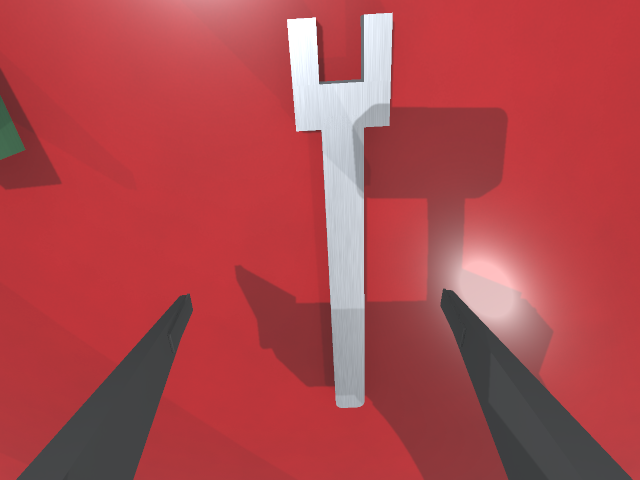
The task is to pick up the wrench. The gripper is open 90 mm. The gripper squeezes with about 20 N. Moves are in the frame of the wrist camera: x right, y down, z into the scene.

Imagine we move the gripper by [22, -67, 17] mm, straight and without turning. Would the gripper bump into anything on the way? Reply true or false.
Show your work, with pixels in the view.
Path of the gripper's tip: [316, 299] to [371, 126]
Height above the table: 40 mm to -6 mm
After 64 mm, a finger hits the table at [481, 135].
Answer: true
